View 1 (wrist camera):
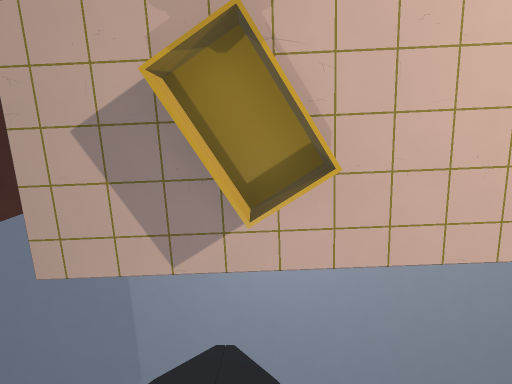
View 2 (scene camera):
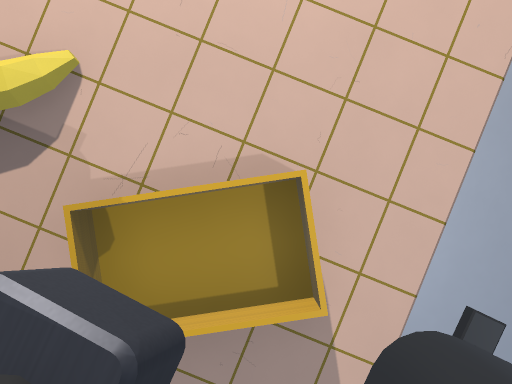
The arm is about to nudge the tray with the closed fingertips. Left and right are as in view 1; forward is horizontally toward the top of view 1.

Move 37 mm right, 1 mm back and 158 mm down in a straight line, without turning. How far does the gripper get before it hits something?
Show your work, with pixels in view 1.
Path of the gripper's tip: (225, 353) to (287, 222)
Height above the table: 213 mm to 55 mm
Nothing is in the way.
Answer: All the way
